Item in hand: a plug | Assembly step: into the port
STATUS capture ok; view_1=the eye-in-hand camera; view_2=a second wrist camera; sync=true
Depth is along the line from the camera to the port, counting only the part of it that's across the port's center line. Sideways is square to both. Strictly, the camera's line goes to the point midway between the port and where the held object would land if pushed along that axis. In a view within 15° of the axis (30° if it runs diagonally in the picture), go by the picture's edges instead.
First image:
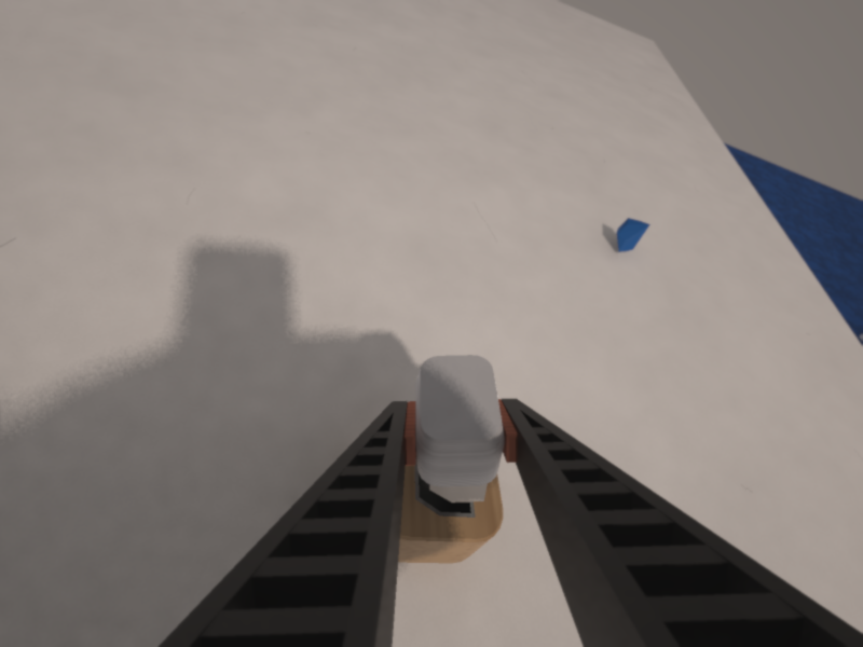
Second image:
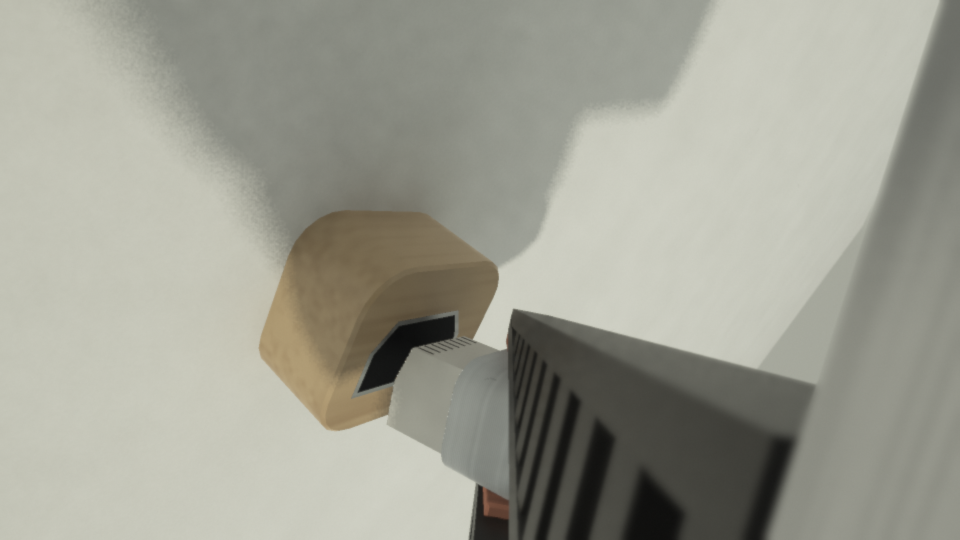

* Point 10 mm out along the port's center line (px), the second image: [450, 382]

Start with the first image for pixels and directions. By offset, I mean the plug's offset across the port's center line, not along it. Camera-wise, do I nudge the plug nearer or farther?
nearer

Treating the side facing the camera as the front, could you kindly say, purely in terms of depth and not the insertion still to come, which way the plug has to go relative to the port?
Toward the front
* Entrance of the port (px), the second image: [414, 350]
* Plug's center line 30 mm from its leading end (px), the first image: [458, 397]
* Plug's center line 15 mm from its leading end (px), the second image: [498, 405]
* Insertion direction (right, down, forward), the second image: [-0.71, -0.53, 0.47]
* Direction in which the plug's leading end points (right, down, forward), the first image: [0.01, 0.70, 0.71]

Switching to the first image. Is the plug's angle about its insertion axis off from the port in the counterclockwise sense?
No.

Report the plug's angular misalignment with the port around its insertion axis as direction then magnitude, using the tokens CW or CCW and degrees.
CW 2
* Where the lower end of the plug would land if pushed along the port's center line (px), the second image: [411, 356]
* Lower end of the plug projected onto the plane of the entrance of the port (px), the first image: [447, 470]
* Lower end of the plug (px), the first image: [454, 461]

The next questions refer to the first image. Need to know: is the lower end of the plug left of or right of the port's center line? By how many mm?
Right, 1.2 mm

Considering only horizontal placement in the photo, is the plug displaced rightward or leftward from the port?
It's displaced rightward.

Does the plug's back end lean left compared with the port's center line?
Yes

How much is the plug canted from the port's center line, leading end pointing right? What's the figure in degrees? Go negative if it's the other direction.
+15
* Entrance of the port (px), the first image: [442, 470]
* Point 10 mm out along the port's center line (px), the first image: [453, 454]
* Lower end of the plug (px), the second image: [432, 375]

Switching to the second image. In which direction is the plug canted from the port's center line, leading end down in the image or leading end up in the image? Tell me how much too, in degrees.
Down, 15°

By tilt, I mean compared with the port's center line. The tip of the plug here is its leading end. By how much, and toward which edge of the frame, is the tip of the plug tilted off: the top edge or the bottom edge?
15° toward the bottom edge
